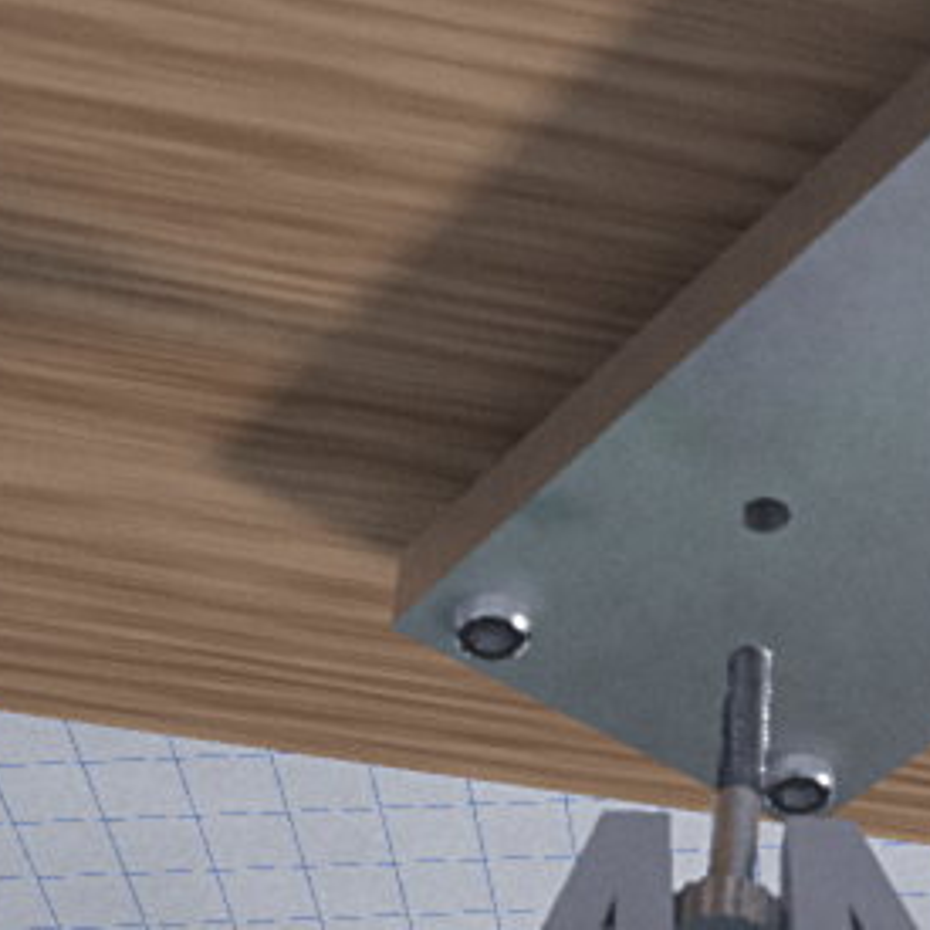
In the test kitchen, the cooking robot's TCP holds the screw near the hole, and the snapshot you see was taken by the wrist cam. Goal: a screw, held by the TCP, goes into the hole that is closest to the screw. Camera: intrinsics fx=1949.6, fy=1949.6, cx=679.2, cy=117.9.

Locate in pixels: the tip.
(750, 658)
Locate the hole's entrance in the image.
(764, 515)
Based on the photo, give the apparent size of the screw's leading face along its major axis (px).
45
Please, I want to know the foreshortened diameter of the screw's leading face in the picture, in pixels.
32
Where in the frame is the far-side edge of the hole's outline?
(765, 533)
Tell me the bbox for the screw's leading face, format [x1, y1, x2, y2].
[727, 642, 772, 673]
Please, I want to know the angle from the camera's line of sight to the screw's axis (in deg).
46
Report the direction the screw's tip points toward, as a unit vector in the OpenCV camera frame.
[0.10, -0.51, 0.85]
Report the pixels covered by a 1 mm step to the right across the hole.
14.1
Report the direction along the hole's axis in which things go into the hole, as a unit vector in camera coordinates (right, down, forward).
[0.00, -0.58, 0.81]
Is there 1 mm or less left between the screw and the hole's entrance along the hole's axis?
No
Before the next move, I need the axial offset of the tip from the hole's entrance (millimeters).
10.9
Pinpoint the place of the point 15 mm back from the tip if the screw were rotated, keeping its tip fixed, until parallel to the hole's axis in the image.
(757, 857)
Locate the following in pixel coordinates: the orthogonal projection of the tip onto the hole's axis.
(770, 638)
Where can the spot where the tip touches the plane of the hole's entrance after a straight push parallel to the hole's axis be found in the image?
(745, 534)
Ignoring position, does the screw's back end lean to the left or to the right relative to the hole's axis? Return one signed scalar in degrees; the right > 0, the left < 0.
-5
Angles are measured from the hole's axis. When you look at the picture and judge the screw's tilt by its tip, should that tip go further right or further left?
The tip should go further left.
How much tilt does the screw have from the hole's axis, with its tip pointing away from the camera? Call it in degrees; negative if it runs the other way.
5
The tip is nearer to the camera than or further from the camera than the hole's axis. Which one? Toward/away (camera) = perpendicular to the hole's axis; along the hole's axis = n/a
Further
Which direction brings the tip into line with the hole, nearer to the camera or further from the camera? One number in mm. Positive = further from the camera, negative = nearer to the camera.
-1.9
